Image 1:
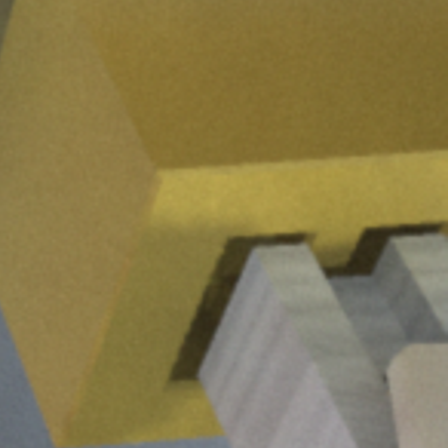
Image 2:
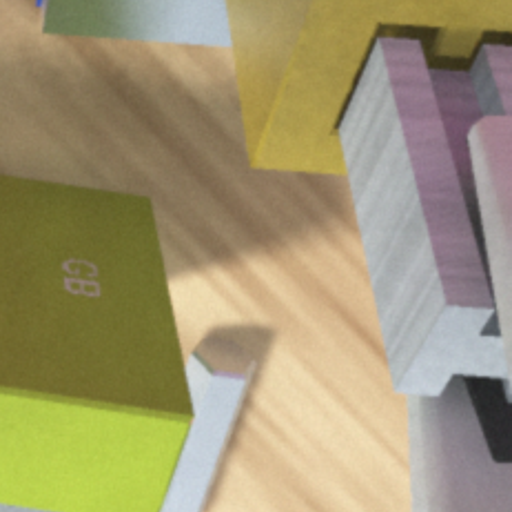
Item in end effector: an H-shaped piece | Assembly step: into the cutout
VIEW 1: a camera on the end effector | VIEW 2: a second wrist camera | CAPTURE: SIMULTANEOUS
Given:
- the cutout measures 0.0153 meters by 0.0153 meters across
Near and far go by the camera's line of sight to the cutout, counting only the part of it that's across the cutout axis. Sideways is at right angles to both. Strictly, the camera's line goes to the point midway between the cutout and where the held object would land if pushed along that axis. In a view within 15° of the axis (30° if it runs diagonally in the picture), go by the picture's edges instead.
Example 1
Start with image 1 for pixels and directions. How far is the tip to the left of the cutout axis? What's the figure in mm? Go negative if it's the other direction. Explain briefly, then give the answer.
Tip at (316,307), cutout at (303,309)
Gap along the axis ≈ 0.2 mm
Pushed straight in, it lands at (315,305)
Its miss has a component of 12.9 px to the right
Scale that way ≈ 15.19 px/mm
Offset = 12.9 / 15.19 = 0.8 mm
Answer: -0.8

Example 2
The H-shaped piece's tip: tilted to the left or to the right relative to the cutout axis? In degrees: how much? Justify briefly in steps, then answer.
Tip at (316,307)
10 mm back along its center line: (375,416)
If it were straight, that would be at (375,416)
The difference has a component of 0.5 px to the left
At about 16.05 px/mm, that's 0.5 / 16.05 = 0.0 mm
Its tail end leans asin(0.0 / 10) = 0° that way
Answer: 0 degrees
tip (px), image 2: (427,90)
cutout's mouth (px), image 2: (436,87)
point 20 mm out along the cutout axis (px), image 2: (483,254)
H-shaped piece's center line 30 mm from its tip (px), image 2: (500,354)
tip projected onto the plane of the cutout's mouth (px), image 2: (427,89)
